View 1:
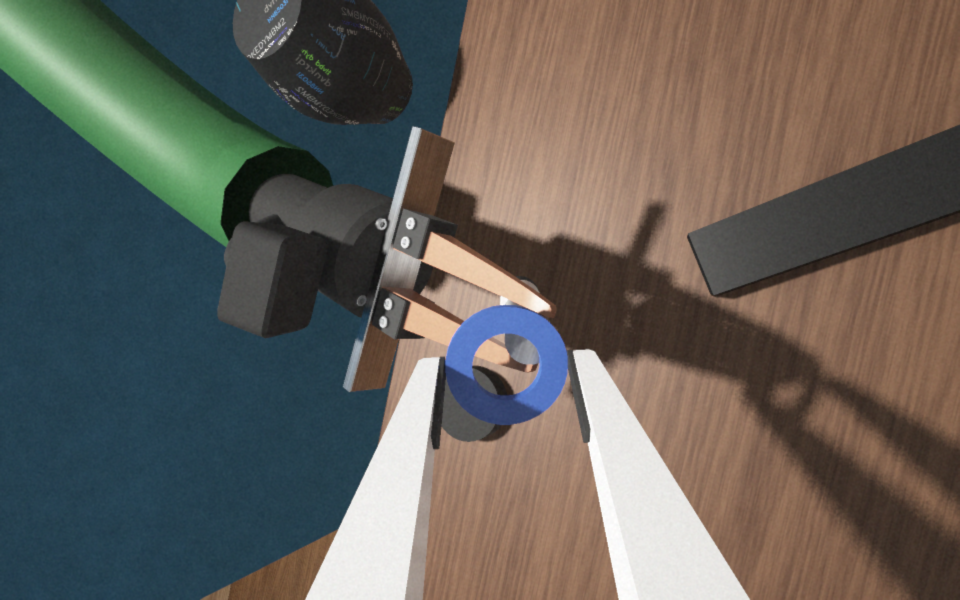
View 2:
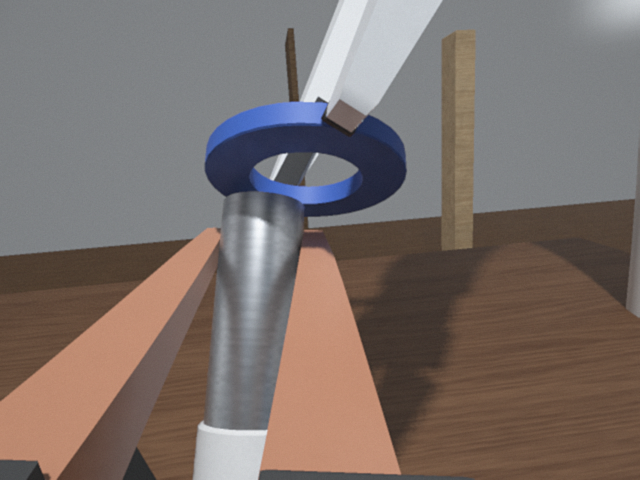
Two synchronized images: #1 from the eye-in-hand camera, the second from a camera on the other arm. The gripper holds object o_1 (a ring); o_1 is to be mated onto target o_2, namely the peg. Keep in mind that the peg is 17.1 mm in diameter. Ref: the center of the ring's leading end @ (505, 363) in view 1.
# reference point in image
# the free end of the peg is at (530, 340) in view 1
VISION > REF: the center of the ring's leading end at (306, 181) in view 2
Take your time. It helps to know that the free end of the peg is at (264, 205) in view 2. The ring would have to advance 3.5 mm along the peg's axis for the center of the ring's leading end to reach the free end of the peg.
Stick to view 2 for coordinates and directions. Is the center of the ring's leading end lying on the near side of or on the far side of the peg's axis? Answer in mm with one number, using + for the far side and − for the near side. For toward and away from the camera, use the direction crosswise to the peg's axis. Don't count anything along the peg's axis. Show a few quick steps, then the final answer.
View 2: leading end at (306, 181), peg at (264, 205)
View 1: leading end at (505, 363), peg at (530, 340)
Let g be the gap along the axis, d the offset away from view 2's camera, and s the offset to the right in view 2
s ≈ 8.4 mm
In view 2 it looks 5.6 mm out along the axis: 0.95 g - 0.32 d + 0.02 s = 5.6
In view 1 it looks -9.5 mm across the axis (right is positive): 0.91 d - 0.41 s = -9.5
Solving: g = 3.5 mm, d = -6.7 mm
Final answer: -6.7
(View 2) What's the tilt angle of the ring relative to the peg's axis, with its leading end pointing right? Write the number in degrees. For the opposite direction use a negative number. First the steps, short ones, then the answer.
Leading end at (306, 181)
10 mm back along its center line: (307, 137)
If it were straight, that would be at (308, 135)
The difference has a component of 0.8 px left
At about 4.82 px/mm, that's 0.8 / 4.82 = 0.2 mm
Its rear end leans asin(0.2 / 10) = 1° that way, so its leading end points right
Final answer: 1
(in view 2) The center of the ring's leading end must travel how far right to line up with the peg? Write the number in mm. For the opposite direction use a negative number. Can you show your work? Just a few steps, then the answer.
Leading end at (306, 181), peg at (264, 205)
Gap along the axis ≈ 3.5 mm
Pushed straight on, it lands at (305, 197)
Its miss has a component of 40.8 px right
Scale that way ≈ 4.88 px/mm
Offset = 40.8 / 4.88 = 8.4 mm
Final answer: -8.4
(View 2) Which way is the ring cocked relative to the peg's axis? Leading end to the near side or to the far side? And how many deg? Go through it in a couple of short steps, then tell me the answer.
Leading end at (306, 181)
10 mm back along its center line: (307, 137)
If it were straight, that would be at (308, 135)
The difference has a component of 1.8 px to the far side
At about 2.32 px/mm, that's 1.8 / 2.32 = 0.8 mm
Its rear end leans asin(0.8 / 10) = 5° that way, so its leading end points to the near side
Final answer: Near side, 5°
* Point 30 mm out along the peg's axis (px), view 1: (536, 369)
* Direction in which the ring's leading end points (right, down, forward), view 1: [-0.05, -0.19, 0.98]
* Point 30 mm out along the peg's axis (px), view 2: (272, 81)
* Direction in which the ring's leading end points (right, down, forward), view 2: [-0.01, 0.95, -0.32]
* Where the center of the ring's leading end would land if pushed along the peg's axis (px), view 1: (505, 360)
